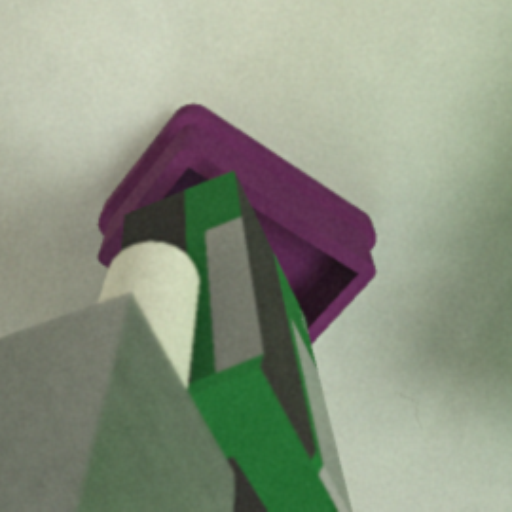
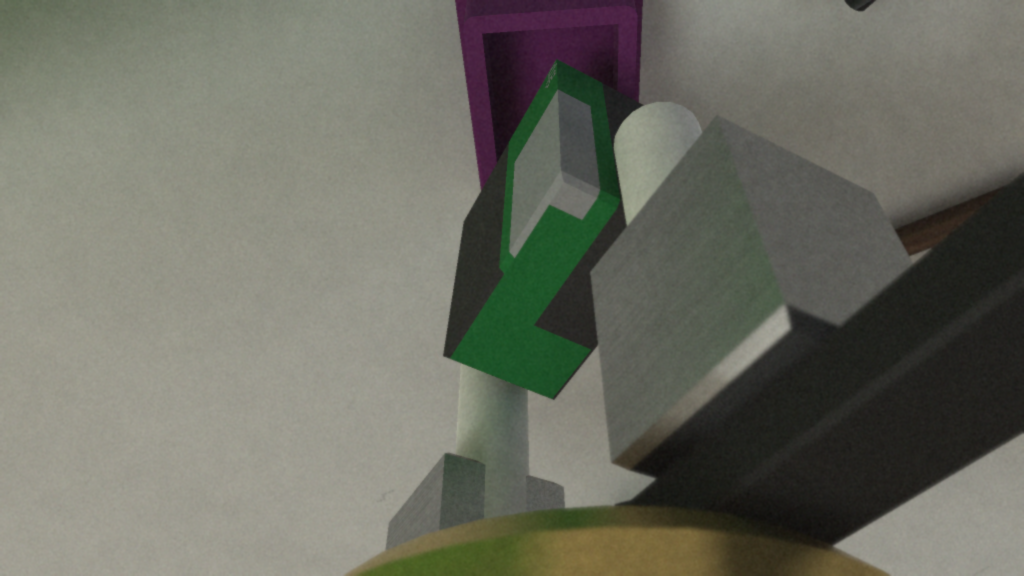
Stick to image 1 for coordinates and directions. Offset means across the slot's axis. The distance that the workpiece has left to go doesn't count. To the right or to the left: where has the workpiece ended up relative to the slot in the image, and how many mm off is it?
To the left, 4 mm

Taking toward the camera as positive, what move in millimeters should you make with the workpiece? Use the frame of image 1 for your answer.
-3 mm

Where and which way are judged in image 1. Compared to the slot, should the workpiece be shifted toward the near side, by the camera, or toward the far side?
Toward the far side, 3 mm.

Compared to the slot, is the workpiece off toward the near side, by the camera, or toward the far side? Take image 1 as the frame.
Toward the near side, 3 mm.

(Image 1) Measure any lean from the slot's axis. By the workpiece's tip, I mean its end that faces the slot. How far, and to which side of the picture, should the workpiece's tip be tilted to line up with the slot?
6° to the right

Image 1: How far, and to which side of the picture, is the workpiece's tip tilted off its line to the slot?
6° to the left

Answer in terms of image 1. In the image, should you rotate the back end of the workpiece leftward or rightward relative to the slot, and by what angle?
Leftward, 6°

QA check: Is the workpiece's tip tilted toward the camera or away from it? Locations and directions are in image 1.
The tip is tilted 4° toward the camera.

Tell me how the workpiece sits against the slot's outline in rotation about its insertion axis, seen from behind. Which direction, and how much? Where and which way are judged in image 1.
Clockwise, 32 degrees

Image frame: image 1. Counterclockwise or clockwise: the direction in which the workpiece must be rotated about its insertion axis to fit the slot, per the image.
counterclockwise
